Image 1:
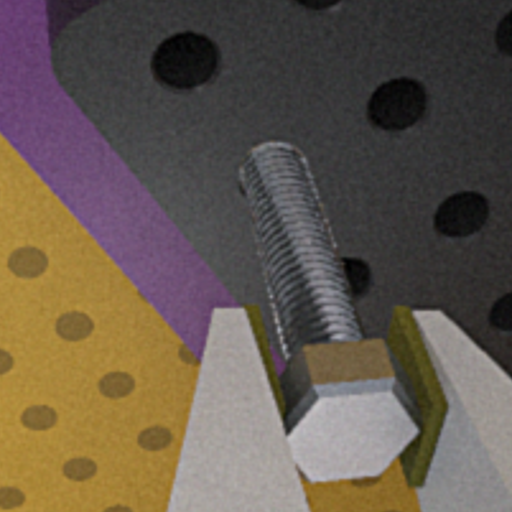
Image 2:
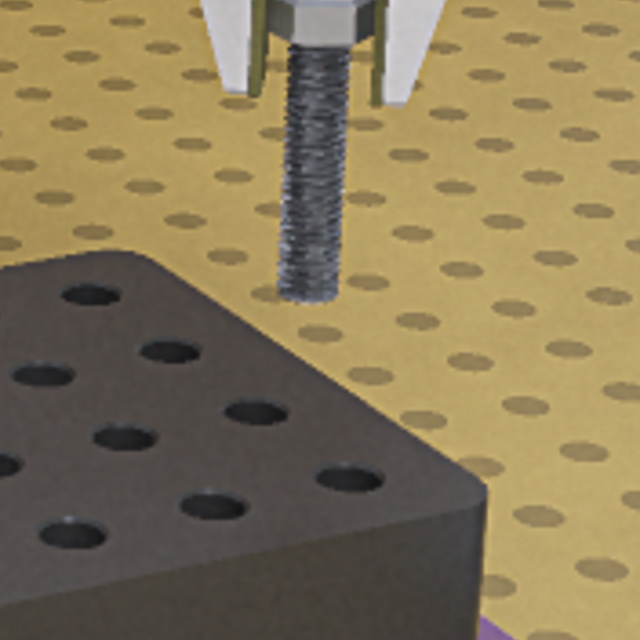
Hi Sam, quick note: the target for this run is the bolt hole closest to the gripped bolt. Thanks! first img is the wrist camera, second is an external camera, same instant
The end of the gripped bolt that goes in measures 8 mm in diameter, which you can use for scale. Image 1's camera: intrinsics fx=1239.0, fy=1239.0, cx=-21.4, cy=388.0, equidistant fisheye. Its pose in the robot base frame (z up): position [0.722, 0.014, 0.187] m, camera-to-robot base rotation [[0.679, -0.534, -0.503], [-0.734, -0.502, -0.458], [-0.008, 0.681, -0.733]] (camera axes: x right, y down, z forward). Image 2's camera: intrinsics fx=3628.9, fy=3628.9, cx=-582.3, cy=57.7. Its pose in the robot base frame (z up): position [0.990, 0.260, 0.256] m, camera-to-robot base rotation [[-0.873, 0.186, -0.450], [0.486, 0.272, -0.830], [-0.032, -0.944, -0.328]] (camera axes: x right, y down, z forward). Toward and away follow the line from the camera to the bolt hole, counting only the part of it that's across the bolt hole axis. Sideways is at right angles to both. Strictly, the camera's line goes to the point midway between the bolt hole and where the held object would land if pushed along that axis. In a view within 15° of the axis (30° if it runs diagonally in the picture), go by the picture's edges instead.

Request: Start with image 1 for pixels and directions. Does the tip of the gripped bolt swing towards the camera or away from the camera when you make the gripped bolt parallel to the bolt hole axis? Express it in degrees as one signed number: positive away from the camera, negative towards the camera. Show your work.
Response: If it were straight, the gripped bolt would be seen about 35° from end-on
It's seen about 37° from end-on
Its rear end leans 37 - 35 = 2° away from the camera, so its tip points towards the camera
Answer: 2
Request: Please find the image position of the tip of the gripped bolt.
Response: (272, 168)
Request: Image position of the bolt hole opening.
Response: (186, 63)
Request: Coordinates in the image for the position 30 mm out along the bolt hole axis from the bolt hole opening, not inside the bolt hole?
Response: (222, 194)
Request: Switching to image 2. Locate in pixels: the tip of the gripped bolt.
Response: (307, 294)
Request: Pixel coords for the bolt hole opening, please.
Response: (348, 476)
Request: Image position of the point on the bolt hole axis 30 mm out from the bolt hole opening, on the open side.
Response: (361, 260)
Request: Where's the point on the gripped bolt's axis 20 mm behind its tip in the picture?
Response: (314, 144)
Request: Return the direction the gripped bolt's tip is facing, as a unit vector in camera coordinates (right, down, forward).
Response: [0.02, 0.96, 0.29]
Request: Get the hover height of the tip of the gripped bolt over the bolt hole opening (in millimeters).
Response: 24.9
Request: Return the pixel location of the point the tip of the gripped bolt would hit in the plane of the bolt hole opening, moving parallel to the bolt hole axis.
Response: (297, 472)
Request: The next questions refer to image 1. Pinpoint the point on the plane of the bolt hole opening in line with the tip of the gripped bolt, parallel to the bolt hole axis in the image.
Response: (236, 63)
